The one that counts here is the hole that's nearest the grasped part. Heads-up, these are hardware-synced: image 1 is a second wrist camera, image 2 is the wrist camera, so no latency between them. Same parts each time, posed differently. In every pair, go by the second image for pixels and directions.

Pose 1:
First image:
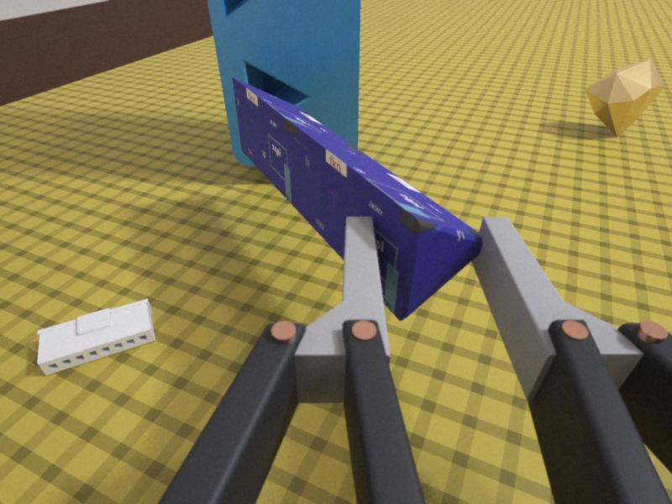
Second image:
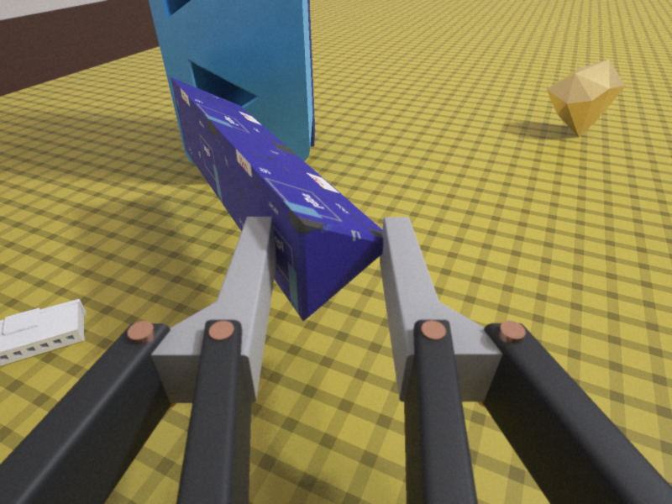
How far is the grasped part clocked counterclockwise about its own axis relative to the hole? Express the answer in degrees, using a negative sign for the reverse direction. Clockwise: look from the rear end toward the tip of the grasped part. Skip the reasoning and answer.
-1
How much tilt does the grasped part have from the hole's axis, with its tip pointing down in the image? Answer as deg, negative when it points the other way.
1
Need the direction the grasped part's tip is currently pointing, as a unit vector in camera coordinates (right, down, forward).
[-0.49, -0.52, 0.70]
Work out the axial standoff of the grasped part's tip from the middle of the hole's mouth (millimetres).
25.4 mm

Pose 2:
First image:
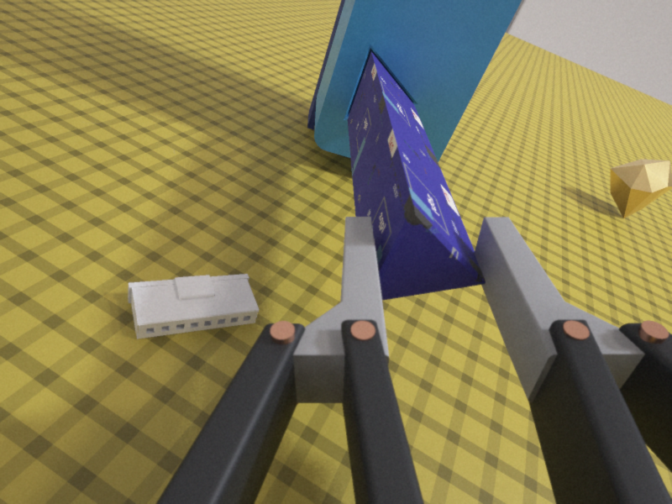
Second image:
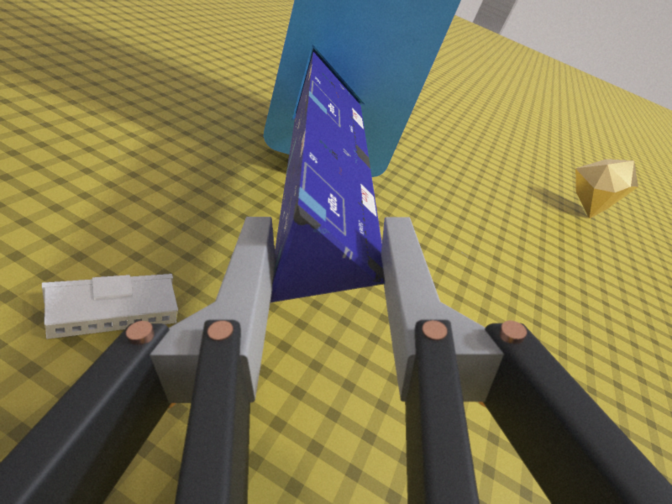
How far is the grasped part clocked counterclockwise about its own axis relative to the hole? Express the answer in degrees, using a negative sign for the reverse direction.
0
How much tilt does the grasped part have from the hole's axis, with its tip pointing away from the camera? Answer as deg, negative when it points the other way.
0
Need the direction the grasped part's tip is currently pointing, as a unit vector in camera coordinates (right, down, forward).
[-0.01, -0.63, 0.78]
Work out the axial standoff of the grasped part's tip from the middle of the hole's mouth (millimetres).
2.7 mm

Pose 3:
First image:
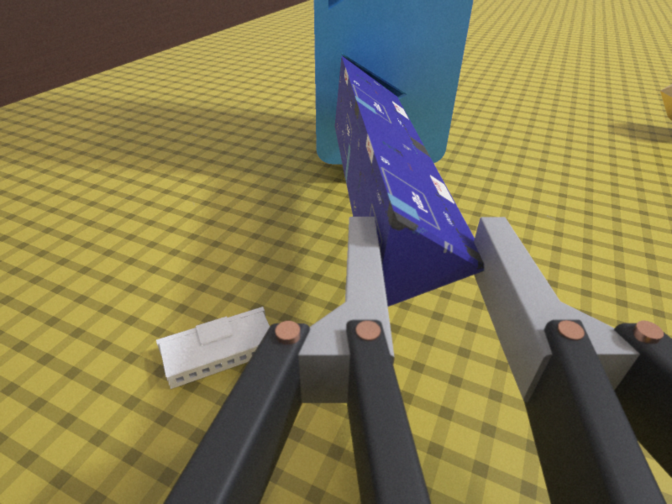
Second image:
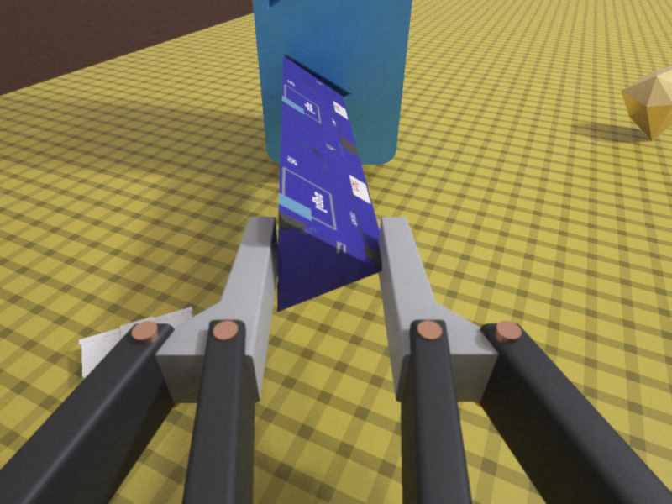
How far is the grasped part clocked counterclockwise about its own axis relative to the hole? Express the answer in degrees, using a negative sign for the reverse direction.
-5
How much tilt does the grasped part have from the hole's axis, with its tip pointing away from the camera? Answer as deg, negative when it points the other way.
1
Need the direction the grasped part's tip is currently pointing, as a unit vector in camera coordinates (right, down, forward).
[-0.08, -0.62, 0.78]
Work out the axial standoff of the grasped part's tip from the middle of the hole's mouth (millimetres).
2.1 mm
